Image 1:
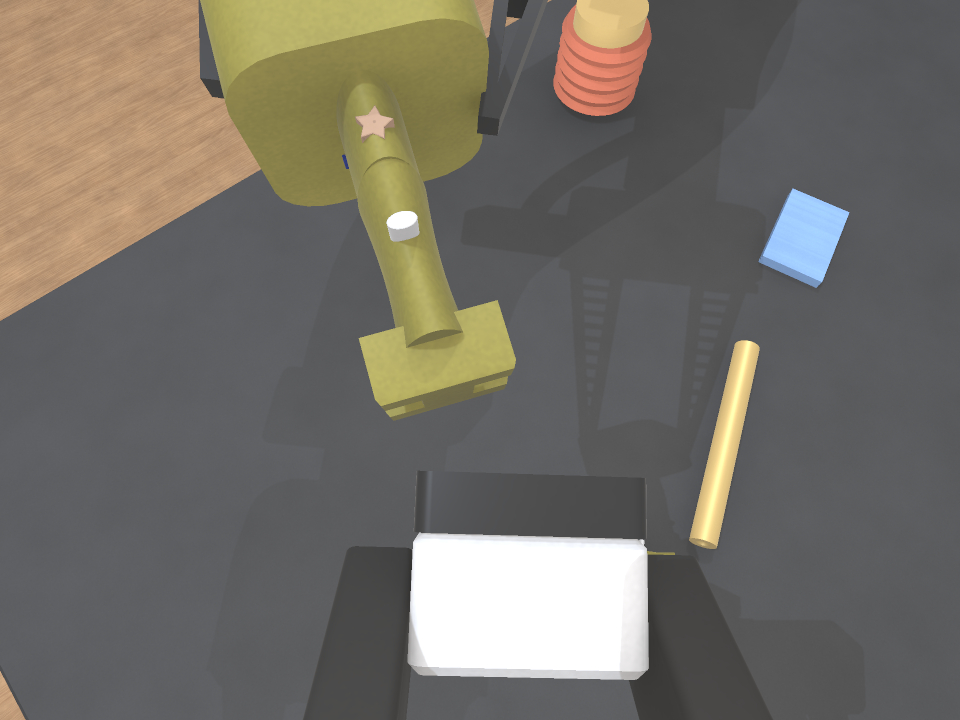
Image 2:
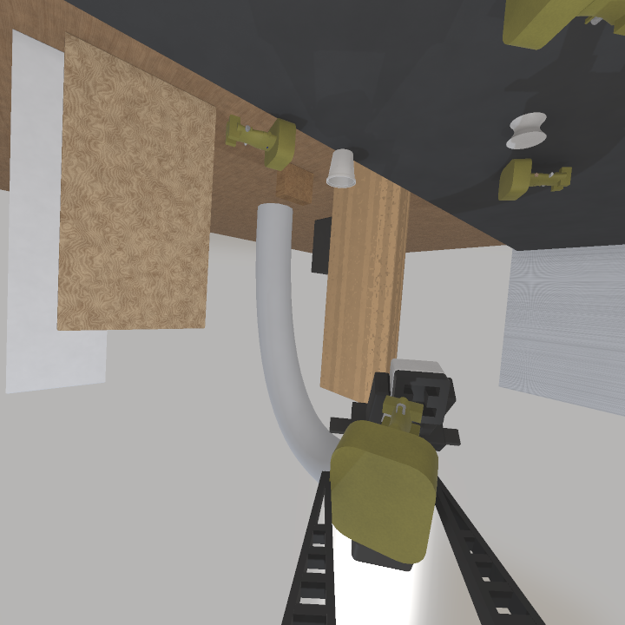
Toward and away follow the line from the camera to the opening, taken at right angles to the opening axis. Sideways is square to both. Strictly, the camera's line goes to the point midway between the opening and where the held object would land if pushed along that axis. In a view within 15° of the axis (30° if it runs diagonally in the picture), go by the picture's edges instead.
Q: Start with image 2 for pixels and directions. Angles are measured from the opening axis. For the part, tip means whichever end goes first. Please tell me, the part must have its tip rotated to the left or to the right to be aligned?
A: To the left.

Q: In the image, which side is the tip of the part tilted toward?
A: Right

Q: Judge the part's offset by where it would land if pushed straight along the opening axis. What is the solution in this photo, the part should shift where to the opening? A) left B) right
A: B

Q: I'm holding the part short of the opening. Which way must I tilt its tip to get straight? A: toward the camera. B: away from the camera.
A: A

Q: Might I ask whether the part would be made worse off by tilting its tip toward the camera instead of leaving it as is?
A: No
